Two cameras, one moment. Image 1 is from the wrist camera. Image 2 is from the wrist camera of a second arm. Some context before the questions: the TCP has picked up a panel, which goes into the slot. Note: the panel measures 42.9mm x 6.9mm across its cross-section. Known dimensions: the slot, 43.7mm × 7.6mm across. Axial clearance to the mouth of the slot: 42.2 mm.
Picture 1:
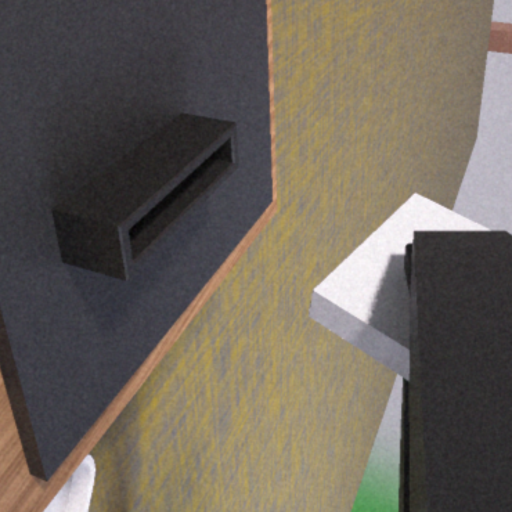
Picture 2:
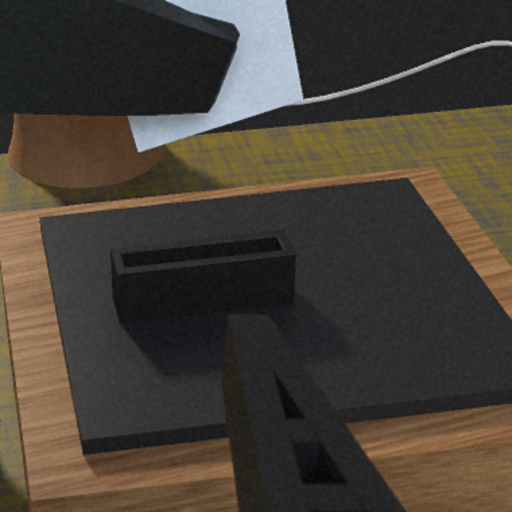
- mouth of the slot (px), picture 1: (189, 192)
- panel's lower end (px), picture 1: (366, 247)
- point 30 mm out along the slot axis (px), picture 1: (310, 219)
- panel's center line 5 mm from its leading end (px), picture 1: (386, 258)
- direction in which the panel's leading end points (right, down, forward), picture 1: [-0.81, -0.38, 0.45]
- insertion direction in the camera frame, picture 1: [-0.93, -0.15, 0.33]
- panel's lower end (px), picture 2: (217, 119)
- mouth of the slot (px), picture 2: (202, 250)
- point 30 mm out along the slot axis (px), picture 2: (202, 152)
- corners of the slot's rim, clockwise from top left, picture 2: (121, 252), (276, 235), (283, 249), (126, 266)
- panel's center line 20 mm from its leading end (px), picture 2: (201, 53)
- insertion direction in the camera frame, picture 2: [0.06, 0.82, 0.57]
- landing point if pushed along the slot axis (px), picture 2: (216, 261)
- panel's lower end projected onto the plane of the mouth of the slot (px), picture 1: (197, 208)
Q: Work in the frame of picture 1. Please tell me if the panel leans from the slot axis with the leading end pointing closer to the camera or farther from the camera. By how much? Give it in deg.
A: 6° farther
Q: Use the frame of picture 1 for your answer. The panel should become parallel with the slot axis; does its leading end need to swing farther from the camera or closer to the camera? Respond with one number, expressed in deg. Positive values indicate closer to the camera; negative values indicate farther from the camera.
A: +6
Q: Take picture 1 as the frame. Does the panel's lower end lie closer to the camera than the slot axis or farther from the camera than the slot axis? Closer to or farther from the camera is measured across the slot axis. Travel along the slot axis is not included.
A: farther
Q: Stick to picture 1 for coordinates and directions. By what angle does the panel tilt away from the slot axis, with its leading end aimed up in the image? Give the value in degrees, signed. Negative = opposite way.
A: +15
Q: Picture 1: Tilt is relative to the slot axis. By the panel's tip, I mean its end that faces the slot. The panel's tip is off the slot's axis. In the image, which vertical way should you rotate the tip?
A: Down
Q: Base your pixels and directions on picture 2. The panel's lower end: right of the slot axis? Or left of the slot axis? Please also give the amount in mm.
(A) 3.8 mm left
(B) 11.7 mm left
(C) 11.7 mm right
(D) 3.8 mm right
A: D
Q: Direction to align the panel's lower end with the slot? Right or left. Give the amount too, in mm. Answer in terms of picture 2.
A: 3.8 mm left
